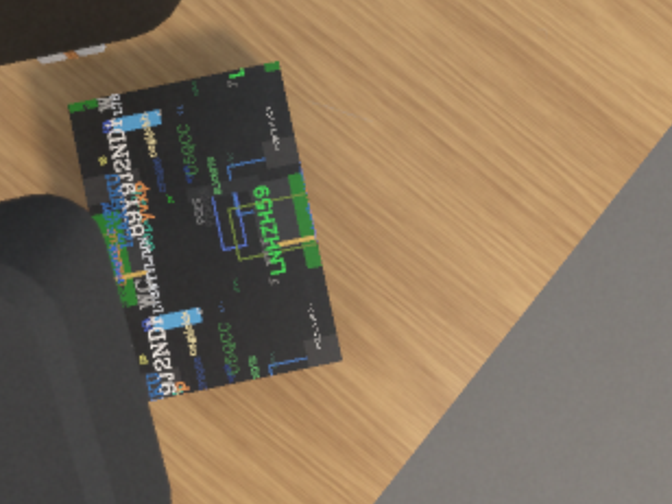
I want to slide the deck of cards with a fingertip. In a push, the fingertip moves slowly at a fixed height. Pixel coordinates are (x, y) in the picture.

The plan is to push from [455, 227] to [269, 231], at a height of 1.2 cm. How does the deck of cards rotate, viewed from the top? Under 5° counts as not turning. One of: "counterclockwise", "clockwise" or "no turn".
no turn
